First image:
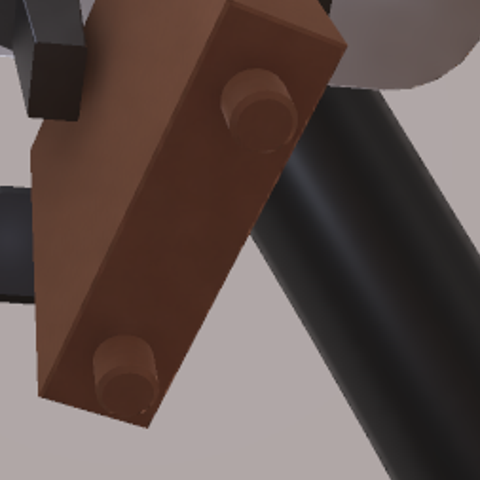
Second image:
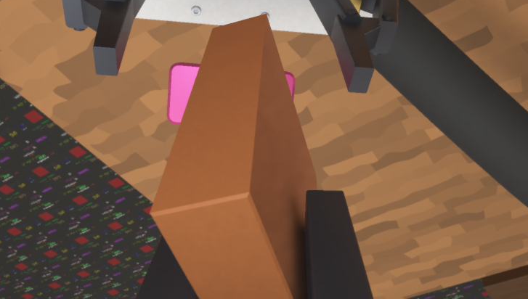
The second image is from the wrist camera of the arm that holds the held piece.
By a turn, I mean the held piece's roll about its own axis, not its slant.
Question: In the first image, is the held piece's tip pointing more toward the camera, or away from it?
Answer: toward
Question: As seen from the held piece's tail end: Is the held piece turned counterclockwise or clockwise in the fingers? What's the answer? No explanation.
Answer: counterclockwise
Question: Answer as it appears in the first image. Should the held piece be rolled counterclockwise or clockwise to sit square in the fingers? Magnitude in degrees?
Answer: 16° counterclockwise
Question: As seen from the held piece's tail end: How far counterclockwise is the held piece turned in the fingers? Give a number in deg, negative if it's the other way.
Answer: 16
